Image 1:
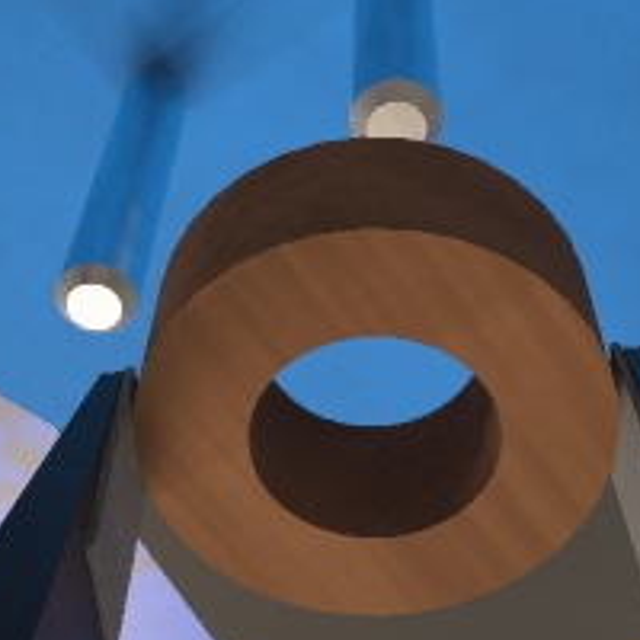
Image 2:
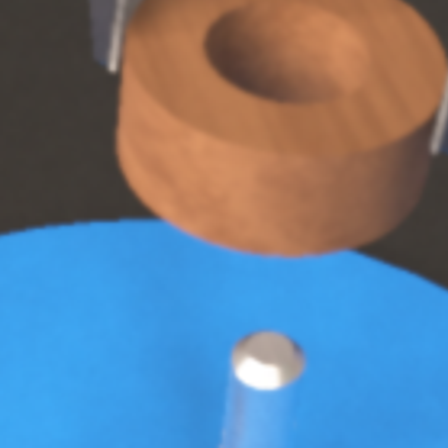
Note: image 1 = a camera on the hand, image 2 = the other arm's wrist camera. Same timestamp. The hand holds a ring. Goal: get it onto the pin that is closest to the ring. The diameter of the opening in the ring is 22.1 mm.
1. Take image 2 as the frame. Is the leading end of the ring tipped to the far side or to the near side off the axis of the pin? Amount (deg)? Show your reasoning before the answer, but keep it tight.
If it were straight, the ring would be seen about 48° from end-on
It's seen about 50° from end-on
Its rear end leans 50 - 48 = 2° to the far side, so its leading end points to the near side
Answer: near side, 2°
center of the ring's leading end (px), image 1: (372, 335)
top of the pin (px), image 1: (396, 129)
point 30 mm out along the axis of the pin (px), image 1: (399, 262)
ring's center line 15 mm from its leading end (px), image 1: (374, 428)
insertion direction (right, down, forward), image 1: [0.03, -0.63, 0.78]
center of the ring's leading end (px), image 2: (273, 151)
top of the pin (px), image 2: (269, 349)
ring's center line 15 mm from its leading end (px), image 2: (286, 64)
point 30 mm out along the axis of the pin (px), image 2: (288, 207)
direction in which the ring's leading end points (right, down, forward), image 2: [-0.16, 0.78, 0.61]
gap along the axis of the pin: 41.0 mm
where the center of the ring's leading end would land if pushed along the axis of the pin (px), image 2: (249, 352)
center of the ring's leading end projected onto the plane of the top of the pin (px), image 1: (373, 140)

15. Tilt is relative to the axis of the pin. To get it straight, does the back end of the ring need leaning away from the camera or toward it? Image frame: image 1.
Away from the camera

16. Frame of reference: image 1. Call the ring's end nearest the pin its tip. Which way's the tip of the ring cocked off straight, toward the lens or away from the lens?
Away
